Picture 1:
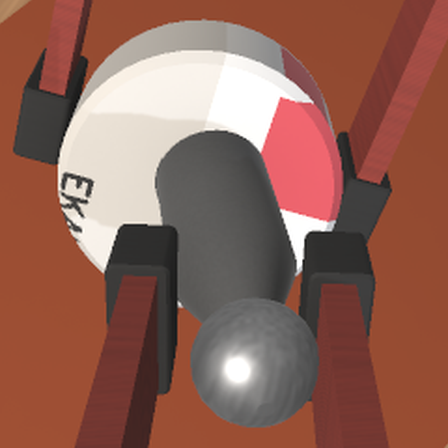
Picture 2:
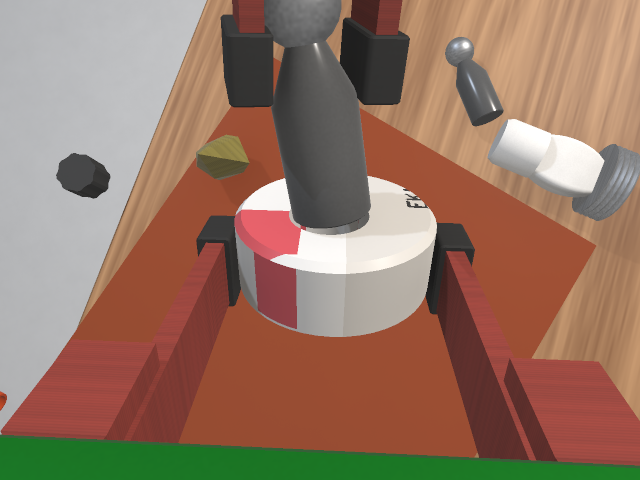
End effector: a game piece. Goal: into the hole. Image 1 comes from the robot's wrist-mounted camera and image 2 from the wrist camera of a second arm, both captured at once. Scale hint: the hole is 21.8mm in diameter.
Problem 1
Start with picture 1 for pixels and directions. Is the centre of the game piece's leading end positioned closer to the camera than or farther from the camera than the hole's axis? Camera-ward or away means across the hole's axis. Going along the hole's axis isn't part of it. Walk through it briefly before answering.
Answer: Picture 1: leading end at (211, 177), hole at (211, 184)
Picture 2: leading end at (331, 211), hole at (329, 214)
Let g be the gap along the axis, d the offset away from picture 1's camera, and s the offset to the right in picture 1
s ≈ -0.1 mm
In picture 1 it looks -1.3 mm out along the axis: 0.43 g + 0.9 d = -1.3
In picture 2 it looks 0.6 mm out along the axis: 0.88 g + 0.46 d - 0.11 s = 0.6
Solving: g = 1.9 mm, d = -2.4 mm
Answer: Closer

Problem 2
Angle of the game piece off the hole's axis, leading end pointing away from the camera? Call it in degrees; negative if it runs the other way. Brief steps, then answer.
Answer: If it were straight, the game piece would be seen about 25° from end-on
It's seen about 33° from end-on
Its rear end leans 33 - 25 = 8° farther from the camera, so its leading end points closer to the camera
Answer: -8

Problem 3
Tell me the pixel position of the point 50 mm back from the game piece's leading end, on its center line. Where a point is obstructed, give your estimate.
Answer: (255, 364)

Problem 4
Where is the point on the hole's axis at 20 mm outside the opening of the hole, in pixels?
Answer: (209, 235)

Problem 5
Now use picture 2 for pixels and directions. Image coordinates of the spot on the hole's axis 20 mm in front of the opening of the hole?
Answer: (331, 143)

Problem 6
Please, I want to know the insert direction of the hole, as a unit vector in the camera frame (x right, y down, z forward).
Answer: [-0.01, 0.85, 0.52]

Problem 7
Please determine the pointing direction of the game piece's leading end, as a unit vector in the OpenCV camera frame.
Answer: [0.16, 0.88, 0.44]

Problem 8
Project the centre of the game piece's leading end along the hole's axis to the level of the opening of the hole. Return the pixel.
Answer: (331, 218)

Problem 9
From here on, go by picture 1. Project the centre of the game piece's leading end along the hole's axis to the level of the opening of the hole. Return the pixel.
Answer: (211, 173)
